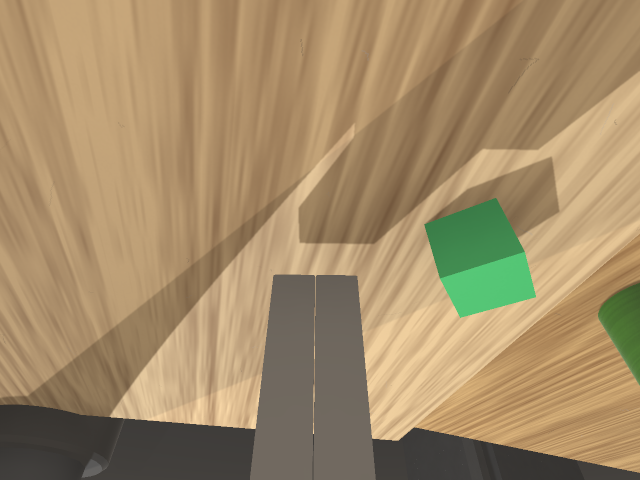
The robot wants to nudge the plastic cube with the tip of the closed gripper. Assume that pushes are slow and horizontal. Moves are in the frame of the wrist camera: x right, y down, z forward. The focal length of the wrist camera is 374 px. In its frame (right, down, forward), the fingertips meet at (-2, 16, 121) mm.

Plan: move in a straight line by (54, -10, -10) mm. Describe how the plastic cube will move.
It slides, and turns clockwise by about 35° (seen from above).

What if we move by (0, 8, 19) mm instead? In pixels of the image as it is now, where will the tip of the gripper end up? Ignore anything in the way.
(315, 303)
